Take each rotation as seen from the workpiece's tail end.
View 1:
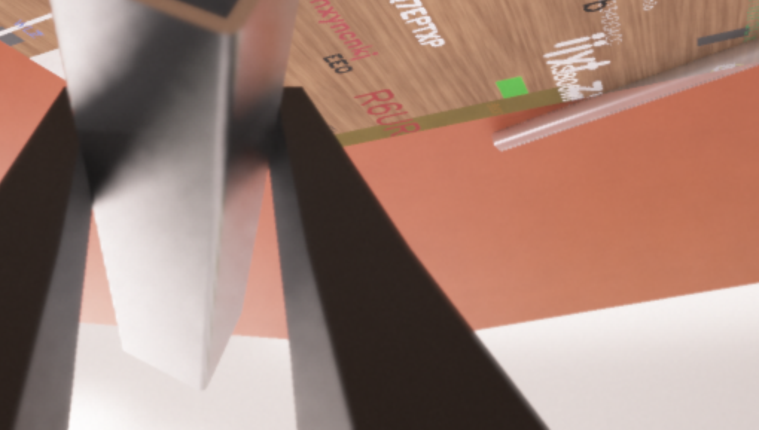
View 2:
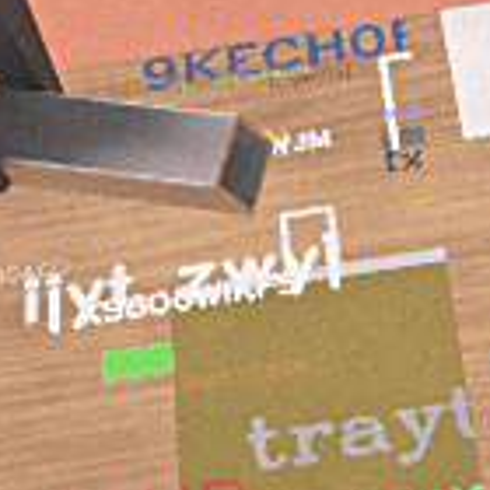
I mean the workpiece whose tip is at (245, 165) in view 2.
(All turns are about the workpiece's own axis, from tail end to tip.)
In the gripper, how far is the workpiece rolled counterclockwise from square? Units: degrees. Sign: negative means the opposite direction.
-27
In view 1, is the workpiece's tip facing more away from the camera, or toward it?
Away
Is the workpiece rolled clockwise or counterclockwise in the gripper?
Clockwise
